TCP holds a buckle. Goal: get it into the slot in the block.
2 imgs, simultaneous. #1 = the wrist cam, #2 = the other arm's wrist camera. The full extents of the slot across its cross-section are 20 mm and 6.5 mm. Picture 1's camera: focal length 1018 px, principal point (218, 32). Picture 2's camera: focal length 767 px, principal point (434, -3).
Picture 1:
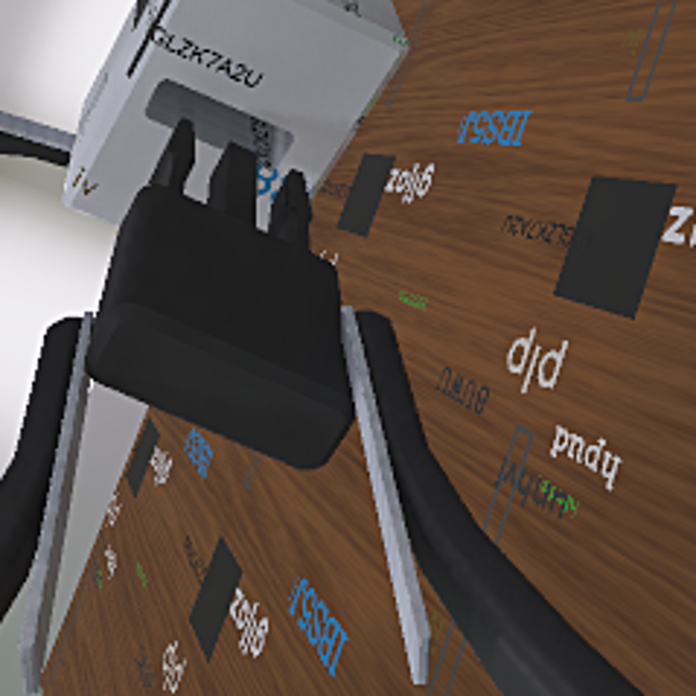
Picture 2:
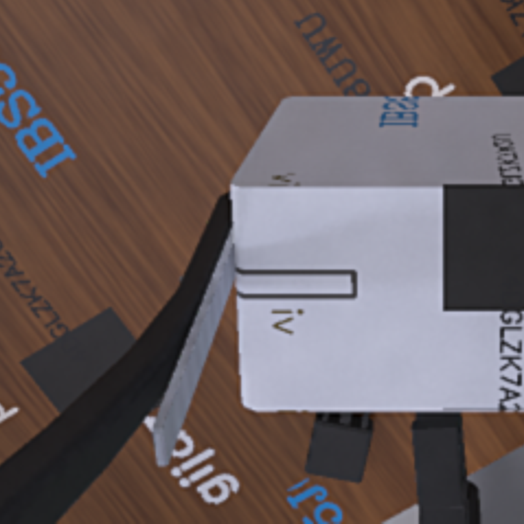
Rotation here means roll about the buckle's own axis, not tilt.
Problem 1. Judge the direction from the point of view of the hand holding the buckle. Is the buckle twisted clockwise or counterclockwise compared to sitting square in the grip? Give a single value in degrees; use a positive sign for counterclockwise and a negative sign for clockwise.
-27.1
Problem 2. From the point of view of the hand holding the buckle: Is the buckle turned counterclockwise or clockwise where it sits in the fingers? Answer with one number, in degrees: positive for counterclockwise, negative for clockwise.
-27.1
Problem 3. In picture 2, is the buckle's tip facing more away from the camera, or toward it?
Toward
